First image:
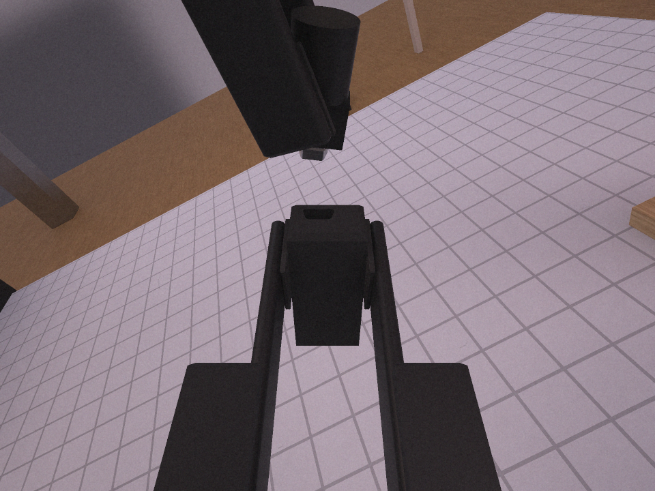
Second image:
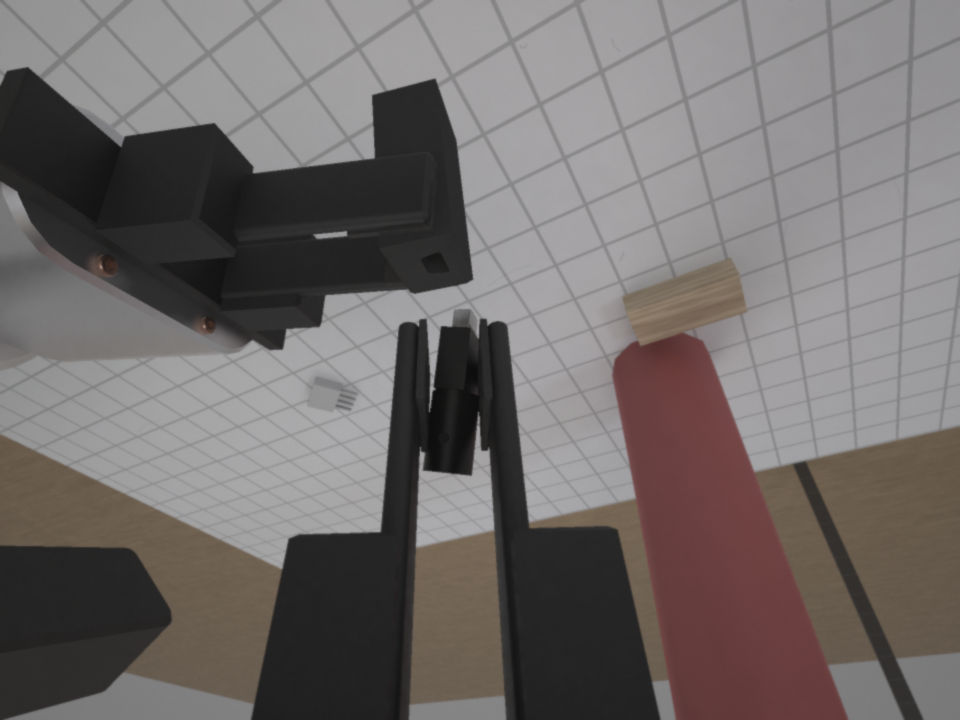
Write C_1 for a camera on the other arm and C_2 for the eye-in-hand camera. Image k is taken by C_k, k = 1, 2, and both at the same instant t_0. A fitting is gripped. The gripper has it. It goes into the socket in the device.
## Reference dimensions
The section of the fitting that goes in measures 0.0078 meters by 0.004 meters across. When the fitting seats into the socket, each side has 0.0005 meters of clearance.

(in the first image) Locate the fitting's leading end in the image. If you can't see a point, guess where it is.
x=312, y=155
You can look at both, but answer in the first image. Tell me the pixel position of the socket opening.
x=318, y=214
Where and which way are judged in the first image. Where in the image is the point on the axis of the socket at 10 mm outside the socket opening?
x=318, y=181
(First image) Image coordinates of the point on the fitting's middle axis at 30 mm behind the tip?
x=324, y=34
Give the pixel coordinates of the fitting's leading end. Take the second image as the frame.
x=465, y=314
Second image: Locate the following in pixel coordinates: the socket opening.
x=434, y=264
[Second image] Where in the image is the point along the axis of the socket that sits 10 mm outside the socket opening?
x=438, y=303
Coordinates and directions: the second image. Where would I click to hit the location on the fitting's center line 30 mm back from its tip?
x=449, y=457
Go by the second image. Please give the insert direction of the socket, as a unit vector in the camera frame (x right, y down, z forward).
[-0.11, -0.92, 0.36]
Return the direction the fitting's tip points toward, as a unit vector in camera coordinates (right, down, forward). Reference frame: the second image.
[0.10, -0.97, 0.21]
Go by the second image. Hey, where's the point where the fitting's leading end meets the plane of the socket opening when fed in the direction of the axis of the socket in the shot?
x=459, y=255
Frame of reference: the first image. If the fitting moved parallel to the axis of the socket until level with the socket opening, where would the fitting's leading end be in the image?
x=313, y=202
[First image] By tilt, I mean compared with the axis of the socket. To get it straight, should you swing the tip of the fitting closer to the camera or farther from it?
closer
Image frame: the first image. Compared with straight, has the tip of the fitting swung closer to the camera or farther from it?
farther
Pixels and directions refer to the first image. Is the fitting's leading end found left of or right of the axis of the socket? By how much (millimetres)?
Left, 1.3 mm
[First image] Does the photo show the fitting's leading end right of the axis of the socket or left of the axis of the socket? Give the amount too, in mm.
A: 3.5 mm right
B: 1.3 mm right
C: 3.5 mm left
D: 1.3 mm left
D
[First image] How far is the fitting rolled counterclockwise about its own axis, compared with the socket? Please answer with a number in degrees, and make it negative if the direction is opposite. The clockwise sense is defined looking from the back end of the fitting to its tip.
-2
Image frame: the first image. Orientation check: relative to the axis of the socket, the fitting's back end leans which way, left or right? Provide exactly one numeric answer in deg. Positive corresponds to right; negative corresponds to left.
6
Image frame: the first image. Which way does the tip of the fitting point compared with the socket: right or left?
Left
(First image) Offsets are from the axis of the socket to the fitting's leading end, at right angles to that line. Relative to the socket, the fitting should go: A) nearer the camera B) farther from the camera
A
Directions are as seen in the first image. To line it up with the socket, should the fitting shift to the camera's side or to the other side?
the camera's side
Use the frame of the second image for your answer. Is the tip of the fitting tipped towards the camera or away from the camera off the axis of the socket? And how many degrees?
Towards, 9°
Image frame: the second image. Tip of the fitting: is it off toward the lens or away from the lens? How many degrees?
Toward the lens, 9°
